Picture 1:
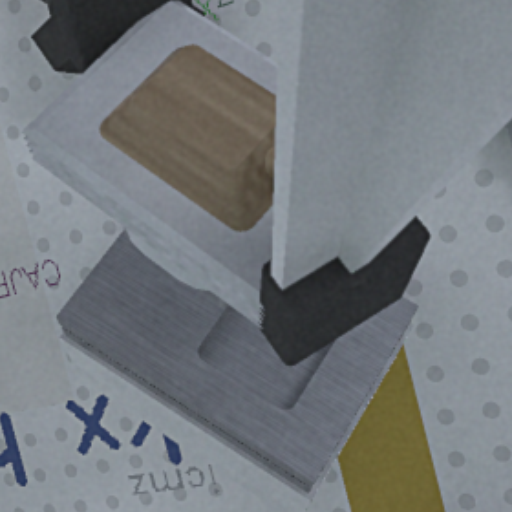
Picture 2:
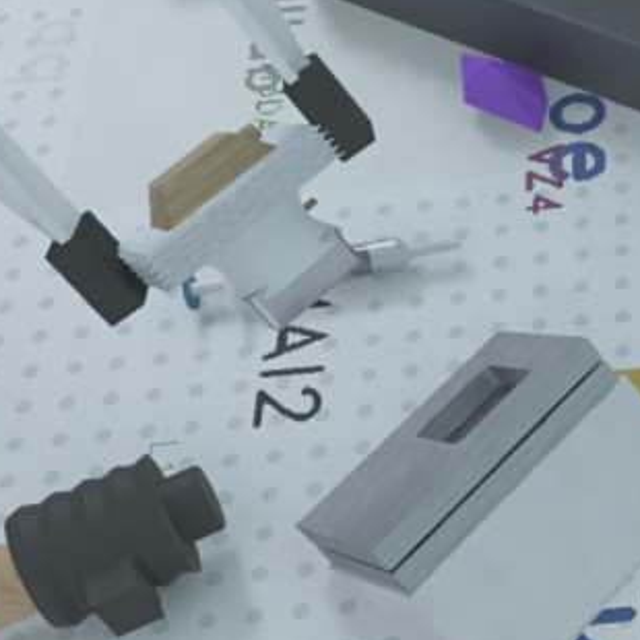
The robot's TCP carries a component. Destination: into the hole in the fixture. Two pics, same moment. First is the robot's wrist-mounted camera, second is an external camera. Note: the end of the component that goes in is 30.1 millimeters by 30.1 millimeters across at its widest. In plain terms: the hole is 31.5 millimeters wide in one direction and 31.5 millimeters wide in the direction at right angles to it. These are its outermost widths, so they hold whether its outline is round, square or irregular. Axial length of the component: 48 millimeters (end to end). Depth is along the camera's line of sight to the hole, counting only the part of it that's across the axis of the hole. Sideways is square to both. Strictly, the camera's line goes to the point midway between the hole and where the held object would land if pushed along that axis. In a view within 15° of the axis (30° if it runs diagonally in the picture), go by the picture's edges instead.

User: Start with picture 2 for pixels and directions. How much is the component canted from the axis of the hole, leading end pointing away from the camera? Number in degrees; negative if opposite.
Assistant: 0

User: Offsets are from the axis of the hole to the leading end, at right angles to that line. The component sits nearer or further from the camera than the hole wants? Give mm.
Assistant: Nearer, 7 mm.

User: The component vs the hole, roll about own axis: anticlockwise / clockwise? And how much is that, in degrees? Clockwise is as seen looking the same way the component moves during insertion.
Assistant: Clockwise, 6 degrees

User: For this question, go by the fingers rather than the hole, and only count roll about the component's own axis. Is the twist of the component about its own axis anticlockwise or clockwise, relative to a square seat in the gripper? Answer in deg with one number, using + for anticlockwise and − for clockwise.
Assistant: 19
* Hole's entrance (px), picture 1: (270, 338)
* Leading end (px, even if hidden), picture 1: (214, 226)
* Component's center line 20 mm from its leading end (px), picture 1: (213, 182)
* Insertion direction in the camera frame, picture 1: [0.01, 0.43, 0.90]
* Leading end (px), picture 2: (306, 292)
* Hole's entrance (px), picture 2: (472, 403)
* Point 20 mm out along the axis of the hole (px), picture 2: (430, 354)
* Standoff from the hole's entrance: 58 mm
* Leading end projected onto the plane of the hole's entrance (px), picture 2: (438, 441)
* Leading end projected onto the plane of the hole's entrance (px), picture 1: (217, 318)
